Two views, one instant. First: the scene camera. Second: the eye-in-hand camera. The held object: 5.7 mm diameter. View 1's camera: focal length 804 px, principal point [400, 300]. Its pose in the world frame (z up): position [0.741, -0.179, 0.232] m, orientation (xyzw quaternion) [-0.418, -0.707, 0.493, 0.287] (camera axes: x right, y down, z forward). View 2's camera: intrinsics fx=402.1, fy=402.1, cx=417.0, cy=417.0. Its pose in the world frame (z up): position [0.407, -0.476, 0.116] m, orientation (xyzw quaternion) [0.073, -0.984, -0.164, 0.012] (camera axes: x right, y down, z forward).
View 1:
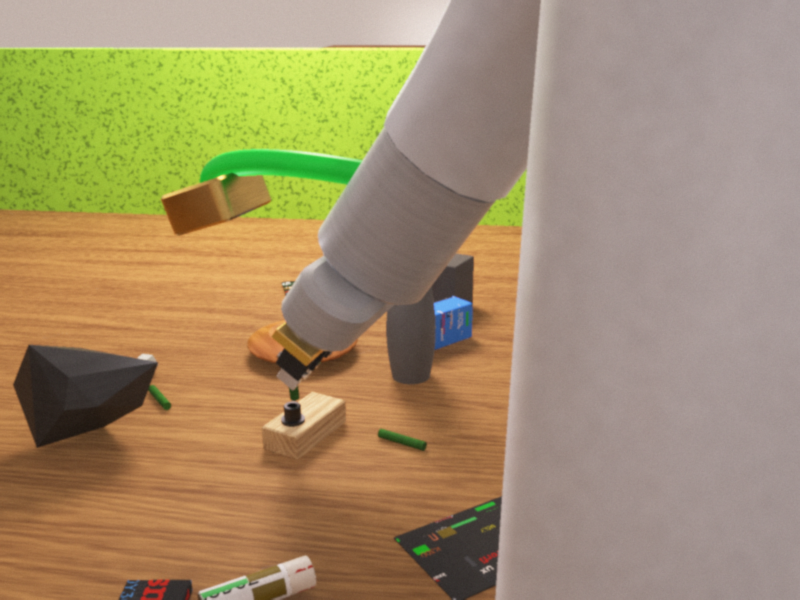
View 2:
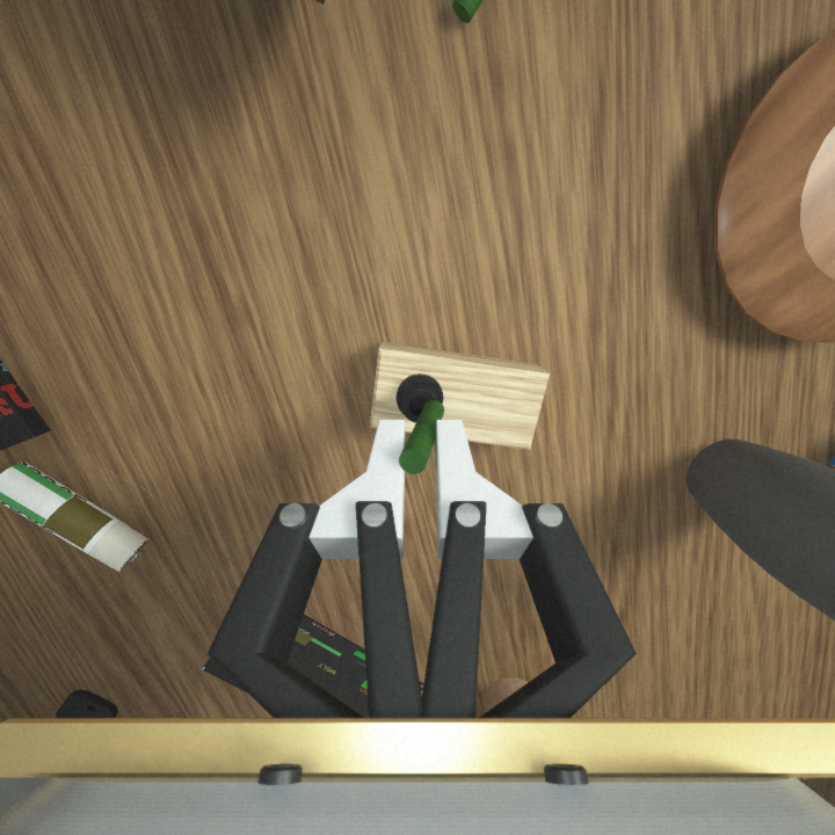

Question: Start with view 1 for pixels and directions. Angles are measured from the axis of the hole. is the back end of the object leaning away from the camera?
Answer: no
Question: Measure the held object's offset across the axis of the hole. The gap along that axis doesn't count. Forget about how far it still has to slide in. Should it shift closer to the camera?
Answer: Yes
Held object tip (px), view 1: [294, 398]
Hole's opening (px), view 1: [292, 405]
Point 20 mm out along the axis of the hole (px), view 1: [290, 374]
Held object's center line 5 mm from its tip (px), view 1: [294, 391]
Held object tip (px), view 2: [434, 409]
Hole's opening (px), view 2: [420, 406]
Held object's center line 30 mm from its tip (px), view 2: [413, 458]
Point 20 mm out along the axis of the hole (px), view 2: [420, 432]
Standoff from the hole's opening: 2.9 mm
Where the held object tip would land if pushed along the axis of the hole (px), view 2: [433, 406]
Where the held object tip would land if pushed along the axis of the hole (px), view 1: [295, 402]
